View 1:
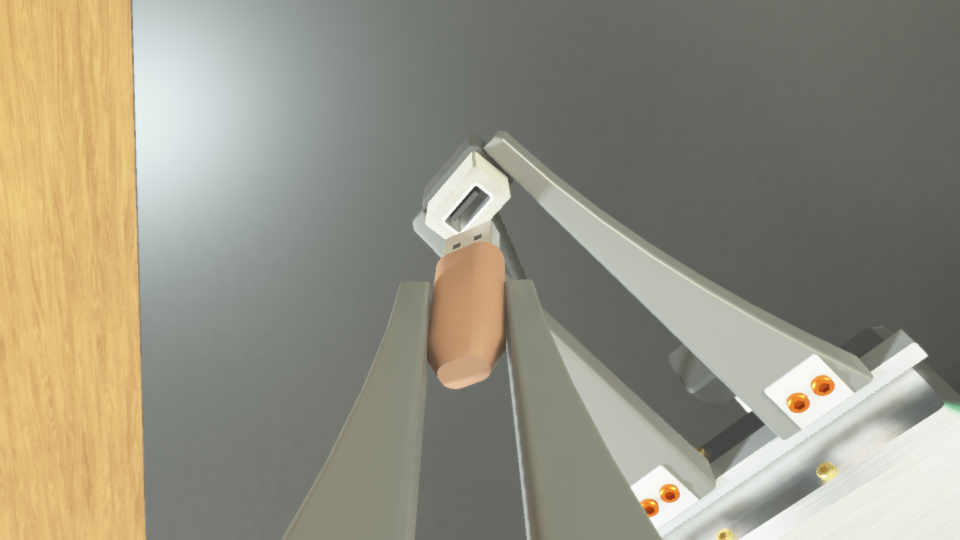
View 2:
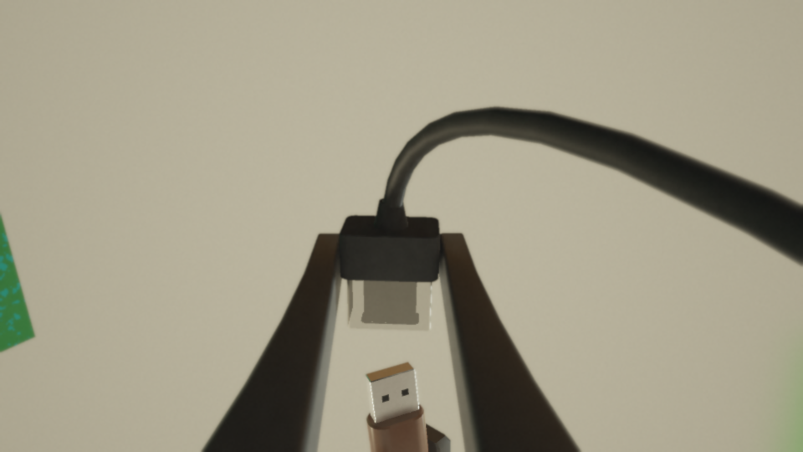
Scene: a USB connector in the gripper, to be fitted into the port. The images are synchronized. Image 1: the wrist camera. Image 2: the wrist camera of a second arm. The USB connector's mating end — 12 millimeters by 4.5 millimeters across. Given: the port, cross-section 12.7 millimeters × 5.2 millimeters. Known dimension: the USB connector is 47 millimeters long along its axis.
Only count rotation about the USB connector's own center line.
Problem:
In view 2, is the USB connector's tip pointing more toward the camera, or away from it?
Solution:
toward

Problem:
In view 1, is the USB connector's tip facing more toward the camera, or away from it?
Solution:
away

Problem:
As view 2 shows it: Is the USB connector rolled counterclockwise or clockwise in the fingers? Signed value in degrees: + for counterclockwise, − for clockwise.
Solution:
-26

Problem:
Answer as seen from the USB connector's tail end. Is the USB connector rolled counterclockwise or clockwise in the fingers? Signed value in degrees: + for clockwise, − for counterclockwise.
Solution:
-26
